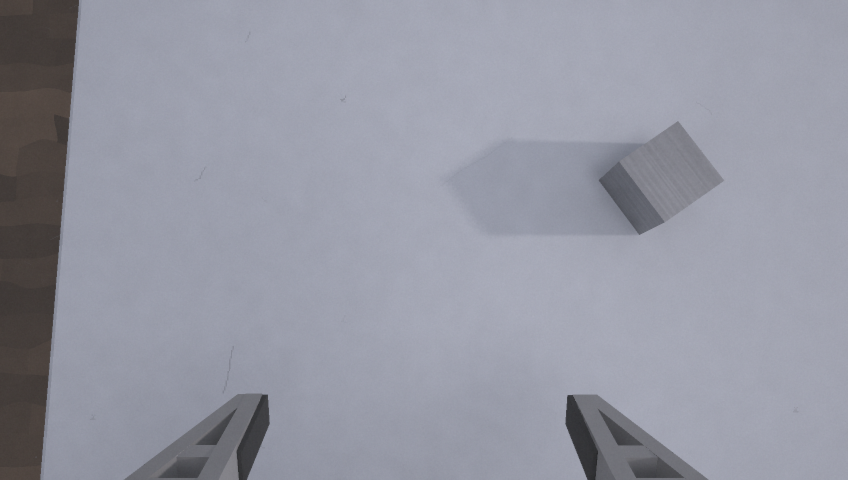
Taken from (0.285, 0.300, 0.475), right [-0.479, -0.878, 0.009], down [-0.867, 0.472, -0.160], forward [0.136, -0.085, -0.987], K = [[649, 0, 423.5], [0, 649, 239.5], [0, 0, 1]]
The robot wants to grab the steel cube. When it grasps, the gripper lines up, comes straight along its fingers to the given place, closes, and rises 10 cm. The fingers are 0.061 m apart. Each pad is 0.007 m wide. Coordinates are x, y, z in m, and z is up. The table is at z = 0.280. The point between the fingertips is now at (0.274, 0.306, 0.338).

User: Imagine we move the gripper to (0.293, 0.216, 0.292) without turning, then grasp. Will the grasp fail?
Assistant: No.

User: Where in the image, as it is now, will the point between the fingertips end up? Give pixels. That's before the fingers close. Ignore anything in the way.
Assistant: (659, 180)
